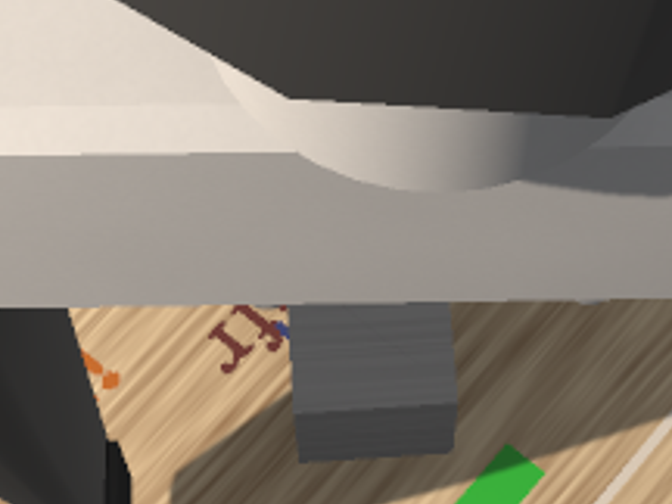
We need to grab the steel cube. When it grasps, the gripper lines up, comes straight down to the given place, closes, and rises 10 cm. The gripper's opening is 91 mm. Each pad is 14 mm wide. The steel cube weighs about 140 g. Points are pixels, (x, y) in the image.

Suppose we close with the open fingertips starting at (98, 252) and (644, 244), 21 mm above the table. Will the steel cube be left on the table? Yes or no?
No
